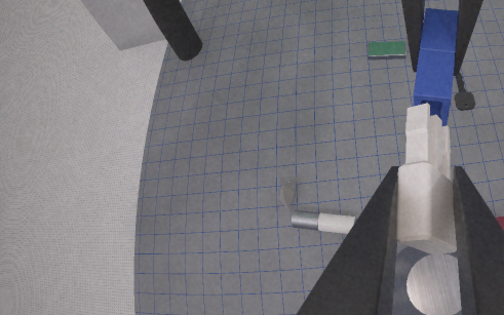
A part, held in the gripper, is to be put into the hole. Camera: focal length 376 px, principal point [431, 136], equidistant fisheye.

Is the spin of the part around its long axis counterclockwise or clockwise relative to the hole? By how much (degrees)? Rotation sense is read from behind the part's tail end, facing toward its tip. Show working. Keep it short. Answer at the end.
Across its tip, its midline runs from [419, 120] to [439, 116]
Matched to the hole, that would run from [418, 118] to [440, 118]
So it's rolled about 27° counterclockwise
Answer: Counterclockwise, 27°
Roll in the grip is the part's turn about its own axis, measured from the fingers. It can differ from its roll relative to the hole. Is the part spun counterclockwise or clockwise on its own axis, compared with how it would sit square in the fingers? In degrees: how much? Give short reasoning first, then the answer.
Across its tip, its midline runs from [419, 120] to [439, 116]
Square in the fingers, that would run from [418, 118] to [440, 118]
So it's rolled about 25° counterclockwise
Answer: Counterclockwise, 25°
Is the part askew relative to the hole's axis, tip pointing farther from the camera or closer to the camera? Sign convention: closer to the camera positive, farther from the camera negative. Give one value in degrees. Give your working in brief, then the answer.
If it were straight, the part would be seen about 61° from end-on
It's seen about 60° from end-on
Its tail end leans 61 - 60 = 1° closer to the camera, so its tip points farther from the camera
Answer: -1
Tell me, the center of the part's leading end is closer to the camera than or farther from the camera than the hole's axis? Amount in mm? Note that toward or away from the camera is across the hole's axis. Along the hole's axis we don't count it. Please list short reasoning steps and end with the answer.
Tip at [429, 118], hole at [430, 114]
Gap along the axis ≈ 10.5 mm
Pushed straight in, it lands at [432, 90]
Its miss has a component of 24.6 px closer to the camera
Scale that way ≈ 1.54 px/mm
Offset = 24.6 / 1.54 = 16.0 mm
Answer: Closer, 16.0 mm
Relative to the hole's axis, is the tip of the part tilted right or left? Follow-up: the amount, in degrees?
Left, 5°
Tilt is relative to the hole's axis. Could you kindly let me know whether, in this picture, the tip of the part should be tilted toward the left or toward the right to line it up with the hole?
The tip should be tilted toward the right.
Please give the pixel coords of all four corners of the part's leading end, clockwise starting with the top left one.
[406, 108], [427, 102], [449, 128], [430, 132]
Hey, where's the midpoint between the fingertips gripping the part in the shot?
[426, 180]
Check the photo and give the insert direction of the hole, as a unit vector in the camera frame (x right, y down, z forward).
[0.09, -0.89, 0.45]
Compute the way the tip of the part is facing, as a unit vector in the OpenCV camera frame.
[0.00, -0.89, 0.46]
